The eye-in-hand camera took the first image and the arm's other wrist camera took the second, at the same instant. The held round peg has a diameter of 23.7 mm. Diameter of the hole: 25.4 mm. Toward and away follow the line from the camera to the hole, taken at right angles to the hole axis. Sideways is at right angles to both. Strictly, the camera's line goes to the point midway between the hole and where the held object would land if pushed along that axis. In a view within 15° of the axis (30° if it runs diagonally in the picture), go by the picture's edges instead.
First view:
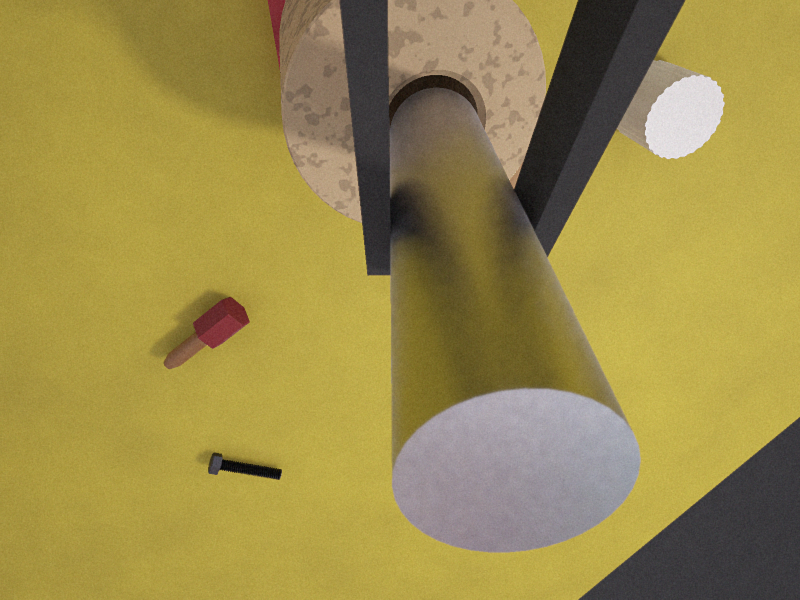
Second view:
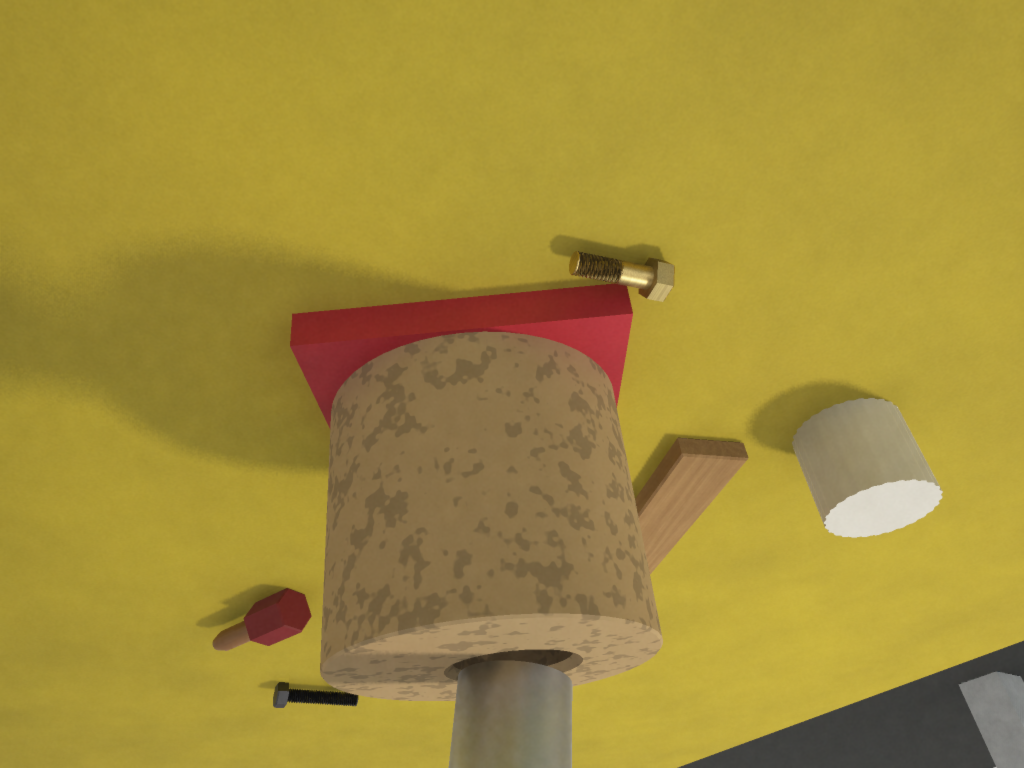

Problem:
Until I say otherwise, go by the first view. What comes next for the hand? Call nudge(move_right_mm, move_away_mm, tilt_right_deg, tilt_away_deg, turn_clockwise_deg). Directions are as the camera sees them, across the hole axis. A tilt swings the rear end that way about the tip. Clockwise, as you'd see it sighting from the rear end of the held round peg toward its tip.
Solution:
nudge(0.6, -1.1, 4, 11, 0)
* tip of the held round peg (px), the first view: (434, 134)
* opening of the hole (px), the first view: (432, 126)
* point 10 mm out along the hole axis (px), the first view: (441, 142)
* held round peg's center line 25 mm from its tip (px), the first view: (442, 168)
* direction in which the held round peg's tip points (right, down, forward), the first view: [-0.02, -0.55, 0.83]
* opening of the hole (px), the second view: (513, 667)
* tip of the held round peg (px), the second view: (514, 681)
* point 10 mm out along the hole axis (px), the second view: (518, 719)
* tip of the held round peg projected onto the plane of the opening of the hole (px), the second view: (513, 668)
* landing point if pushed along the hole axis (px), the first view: (432, 130)
